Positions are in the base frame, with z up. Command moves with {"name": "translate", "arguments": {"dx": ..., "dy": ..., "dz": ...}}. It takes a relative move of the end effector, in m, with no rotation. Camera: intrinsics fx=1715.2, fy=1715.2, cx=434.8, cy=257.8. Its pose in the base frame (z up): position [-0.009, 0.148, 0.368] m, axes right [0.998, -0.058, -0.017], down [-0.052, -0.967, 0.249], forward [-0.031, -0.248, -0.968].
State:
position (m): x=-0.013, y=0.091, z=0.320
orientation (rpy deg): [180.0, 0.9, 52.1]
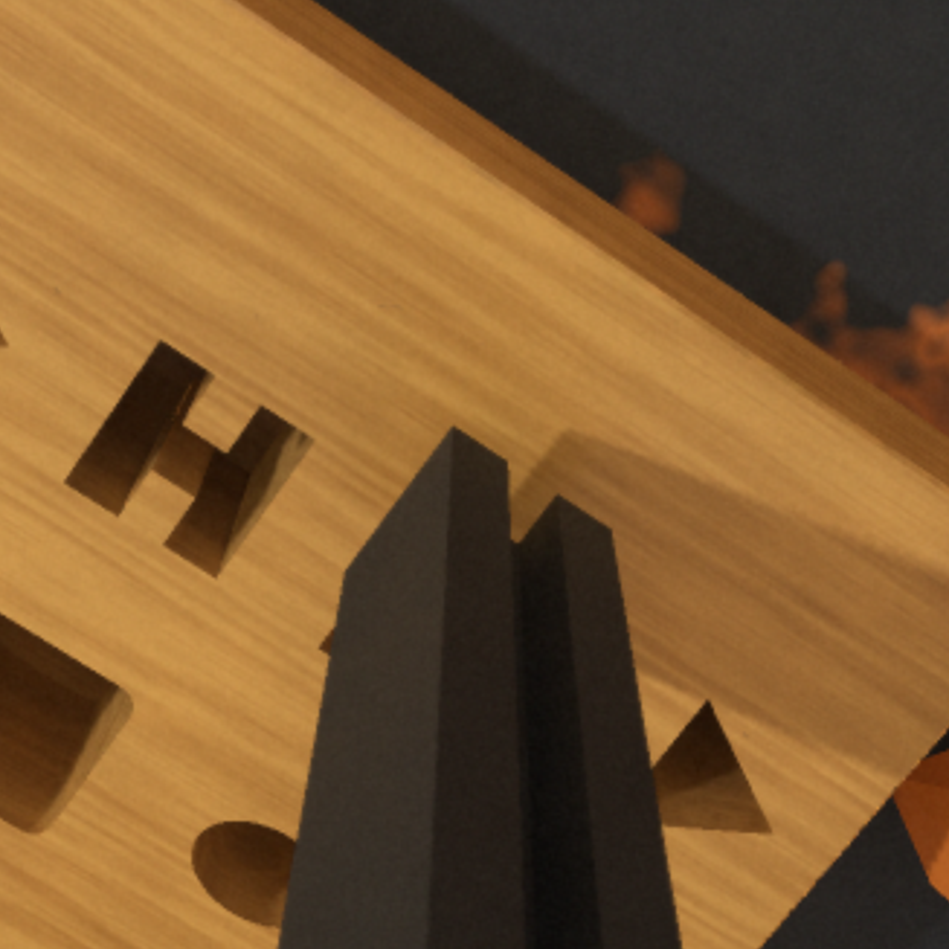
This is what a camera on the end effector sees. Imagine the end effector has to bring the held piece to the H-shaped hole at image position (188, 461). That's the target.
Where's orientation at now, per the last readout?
[180.0, 0.9, 52.1]

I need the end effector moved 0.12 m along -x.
{"name": "translate", "arguments": {"dx": -0.120, "dy": 0.000, "dz": 0.000}}

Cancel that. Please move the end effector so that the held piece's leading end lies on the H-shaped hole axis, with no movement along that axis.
{"name": "translate", "arguments": {"dx": -0.024, "dy": 0.005, "dz": 0.000}}
